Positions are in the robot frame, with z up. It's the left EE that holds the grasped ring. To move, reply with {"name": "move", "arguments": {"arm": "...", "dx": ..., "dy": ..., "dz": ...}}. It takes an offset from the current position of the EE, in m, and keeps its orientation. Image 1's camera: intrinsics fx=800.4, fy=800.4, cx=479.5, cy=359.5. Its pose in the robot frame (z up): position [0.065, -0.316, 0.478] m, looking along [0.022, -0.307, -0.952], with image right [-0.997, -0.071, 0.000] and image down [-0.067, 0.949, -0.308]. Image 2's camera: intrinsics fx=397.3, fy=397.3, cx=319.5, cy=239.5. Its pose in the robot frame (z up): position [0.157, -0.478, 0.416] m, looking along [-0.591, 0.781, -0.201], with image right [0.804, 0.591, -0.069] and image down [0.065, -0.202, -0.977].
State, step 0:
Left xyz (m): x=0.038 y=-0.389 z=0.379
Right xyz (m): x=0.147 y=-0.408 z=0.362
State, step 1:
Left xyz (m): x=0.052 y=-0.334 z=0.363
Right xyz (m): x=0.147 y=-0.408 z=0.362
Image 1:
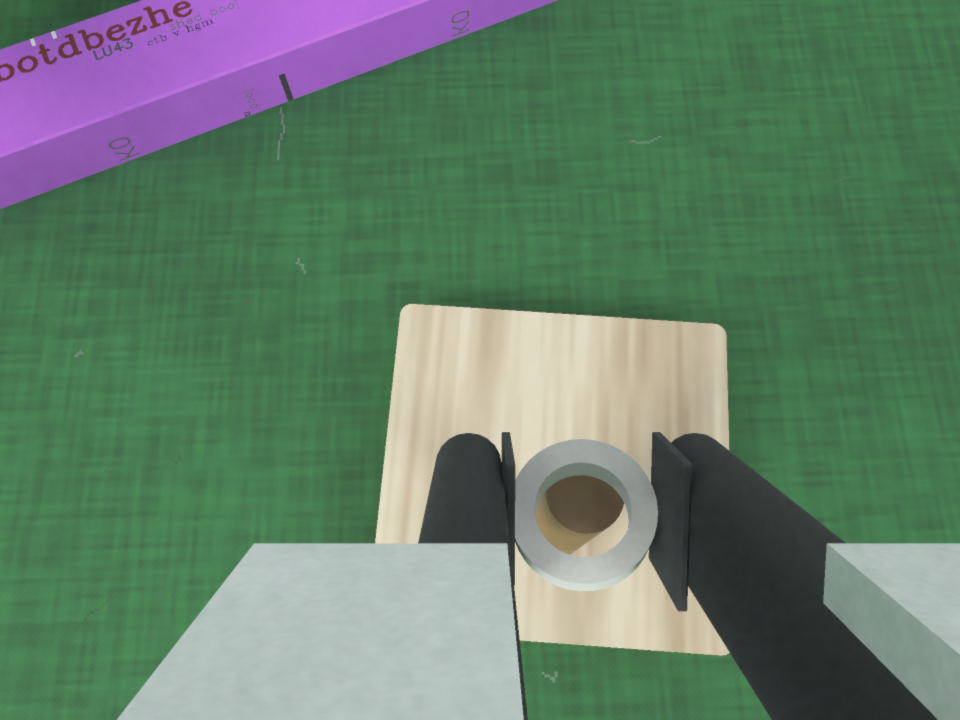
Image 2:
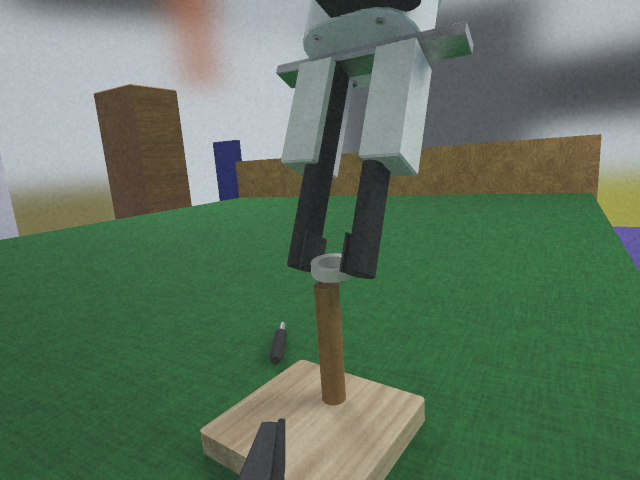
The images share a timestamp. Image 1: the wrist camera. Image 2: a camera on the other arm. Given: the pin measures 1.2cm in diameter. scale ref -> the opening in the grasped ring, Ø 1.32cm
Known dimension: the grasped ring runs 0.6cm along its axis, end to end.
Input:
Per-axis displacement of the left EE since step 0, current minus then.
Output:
x=0.014 y=0.055 z=-0.016
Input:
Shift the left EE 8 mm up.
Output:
{"name": "move", "arguments": {"arm": "left", "dx": 0.000, "dy": 0.000, "dz": 0.008}}
